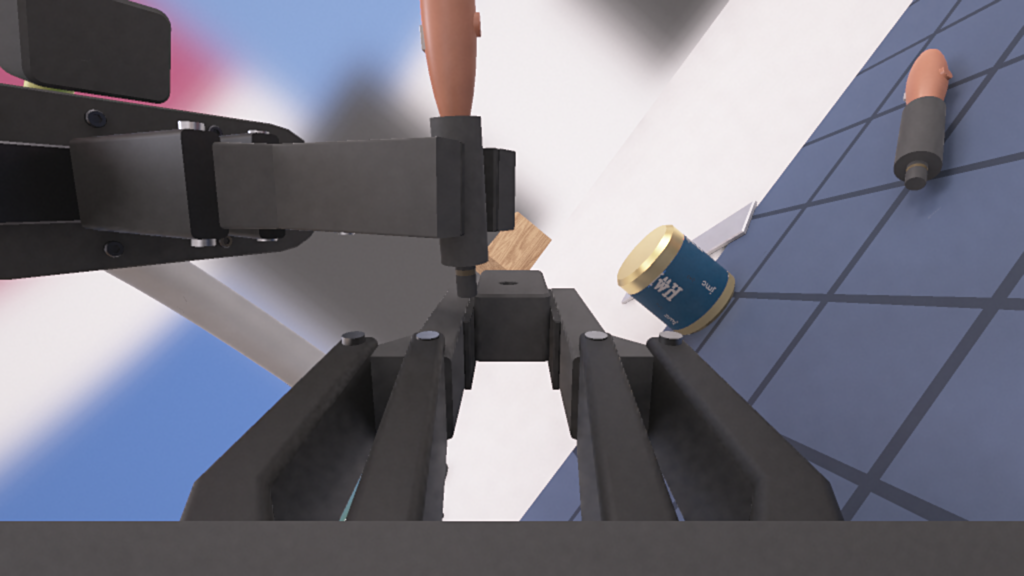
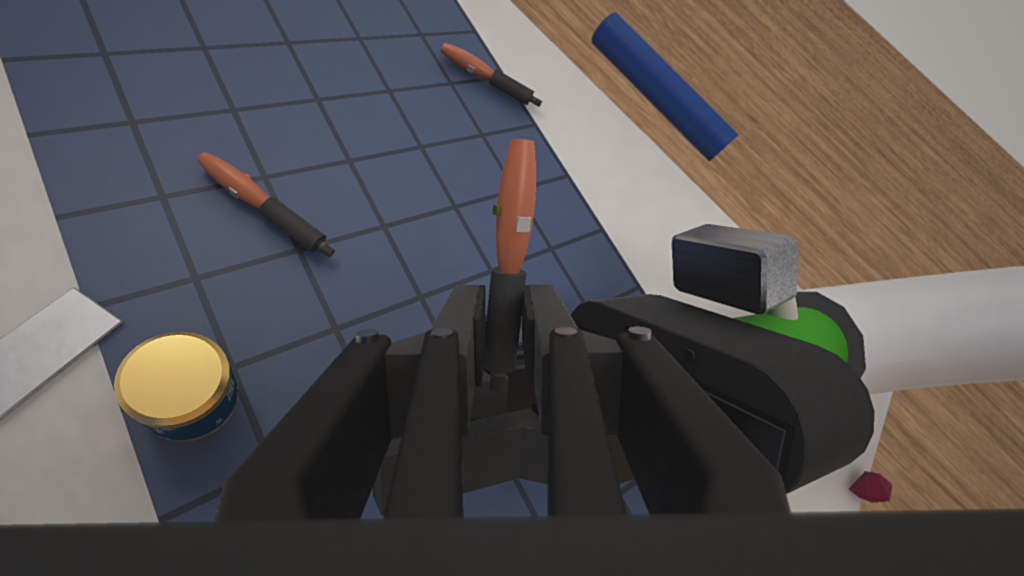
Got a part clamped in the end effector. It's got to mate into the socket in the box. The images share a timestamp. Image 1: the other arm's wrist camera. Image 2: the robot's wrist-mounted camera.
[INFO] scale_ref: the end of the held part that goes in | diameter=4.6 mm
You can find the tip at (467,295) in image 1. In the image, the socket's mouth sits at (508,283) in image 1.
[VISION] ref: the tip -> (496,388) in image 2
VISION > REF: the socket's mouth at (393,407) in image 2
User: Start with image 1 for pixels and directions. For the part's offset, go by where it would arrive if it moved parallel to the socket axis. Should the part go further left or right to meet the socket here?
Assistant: right
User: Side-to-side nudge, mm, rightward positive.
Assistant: 11 mm
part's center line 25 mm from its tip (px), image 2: (504,313)
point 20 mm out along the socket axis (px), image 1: (508,213)
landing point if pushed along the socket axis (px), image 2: (496,398)
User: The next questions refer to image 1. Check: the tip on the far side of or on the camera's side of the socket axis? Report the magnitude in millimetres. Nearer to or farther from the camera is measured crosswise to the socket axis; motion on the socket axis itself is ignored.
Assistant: 30 mm to the camera's side
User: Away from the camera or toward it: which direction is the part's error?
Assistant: Toward the camera.
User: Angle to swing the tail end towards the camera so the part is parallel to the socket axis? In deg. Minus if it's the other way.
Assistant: -3.7
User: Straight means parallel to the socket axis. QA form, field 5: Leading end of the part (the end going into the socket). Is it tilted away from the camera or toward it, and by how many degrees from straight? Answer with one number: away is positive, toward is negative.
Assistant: 3.7°
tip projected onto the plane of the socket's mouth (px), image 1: (467,310)
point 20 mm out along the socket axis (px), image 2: (391,345)
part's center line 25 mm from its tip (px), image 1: (459,183)
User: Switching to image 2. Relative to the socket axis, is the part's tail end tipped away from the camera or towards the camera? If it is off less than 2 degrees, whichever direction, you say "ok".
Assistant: ok
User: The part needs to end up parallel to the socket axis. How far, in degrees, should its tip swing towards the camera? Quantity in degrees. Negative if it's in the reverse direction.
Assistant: +0.6
